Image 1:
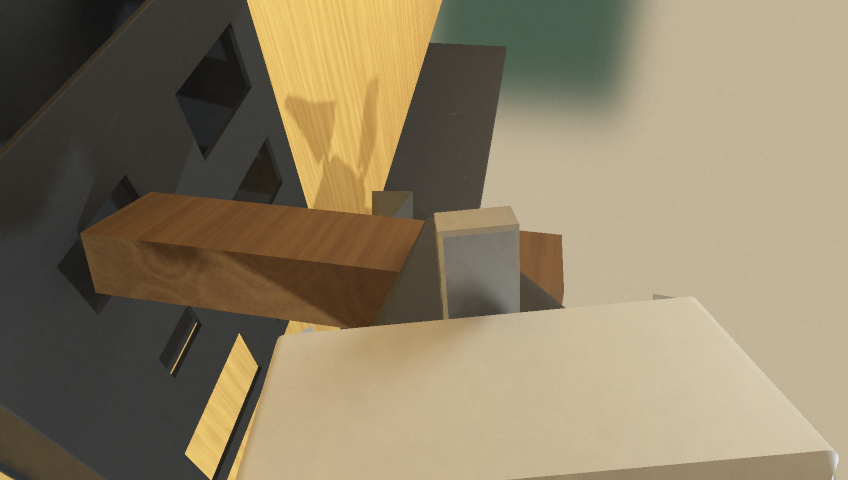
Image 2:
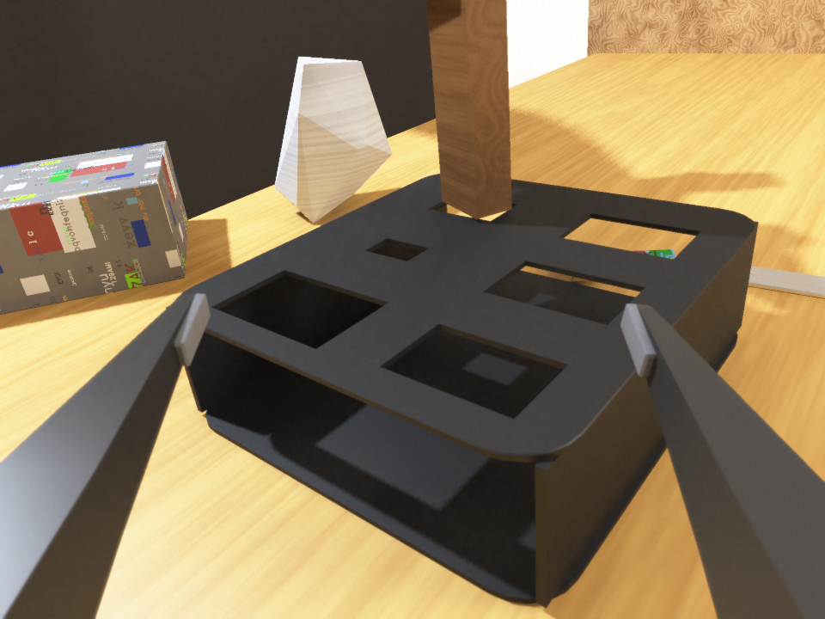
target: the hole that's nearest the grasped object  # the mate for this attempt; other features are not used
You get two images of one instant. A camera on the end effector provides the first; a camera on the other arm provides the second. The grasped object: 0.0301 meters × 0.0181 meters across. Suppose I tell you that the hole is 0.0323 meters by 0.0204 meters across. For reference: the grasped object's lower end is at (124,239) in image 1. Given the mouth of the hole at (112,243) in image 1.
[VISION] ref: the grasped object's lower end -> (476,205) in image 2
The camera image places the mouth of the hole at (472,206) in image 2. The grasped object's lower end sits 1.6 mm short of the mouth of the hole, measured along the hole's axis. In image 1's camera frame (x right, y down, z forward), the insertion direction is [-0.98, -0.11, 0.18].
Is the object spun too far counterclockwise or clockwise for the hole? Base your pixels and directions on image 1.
Clockwise

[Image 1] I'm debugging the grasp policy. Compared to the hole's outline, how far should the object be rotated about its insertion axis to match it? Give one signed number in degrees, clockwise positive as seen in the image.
-24°

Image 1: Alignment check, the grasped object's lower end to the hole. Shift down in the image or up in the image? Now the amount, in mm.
down, 2 mm

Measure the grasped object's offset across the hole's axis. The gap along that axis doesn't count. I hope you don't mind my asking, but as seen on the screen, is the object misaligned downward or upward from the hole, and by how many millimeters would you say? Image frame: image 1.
Upward, 2 mm

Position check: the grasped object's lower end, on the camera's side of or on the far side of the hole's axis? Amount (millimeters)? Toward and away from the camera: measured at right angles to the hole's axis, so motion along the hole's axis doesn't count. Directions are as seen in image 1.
far side, 3 mm

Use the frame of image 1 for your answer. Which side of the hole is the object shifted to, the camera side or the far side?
The far side, 3 mm.
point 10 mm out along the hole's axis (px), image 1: (143,247)
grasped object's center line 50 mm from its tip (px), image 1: (286,259)
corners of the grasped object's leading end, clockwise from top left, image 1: (80,233), (150,191), (160,244), (95,292)
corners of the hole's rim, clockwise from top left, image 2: (430,208), (456,195), (514,204), (489,219)
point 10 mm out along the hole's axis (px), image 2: (471,185)
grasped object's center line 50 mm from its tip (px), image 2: (470,90)
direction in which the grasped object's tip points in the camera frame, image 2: [0.10, 0.87, 0.48]
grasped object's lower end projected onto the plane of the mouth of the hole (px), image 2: (476,208)
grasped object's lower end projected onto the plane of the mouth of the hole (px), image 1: (119,238)

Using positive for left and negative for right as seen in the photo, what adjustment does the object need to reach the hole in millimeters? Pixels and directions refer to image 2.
+2 mm

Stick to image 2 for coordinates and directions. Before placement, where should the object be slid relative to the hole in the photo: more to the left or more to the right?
It should be slid more to the left.

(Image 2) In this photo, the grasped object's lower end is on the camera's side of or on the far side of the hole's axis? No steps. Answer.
camera's side

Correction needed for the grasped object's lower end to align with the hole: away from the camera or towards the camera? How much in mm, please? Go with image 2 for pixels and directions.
away, 3 mm
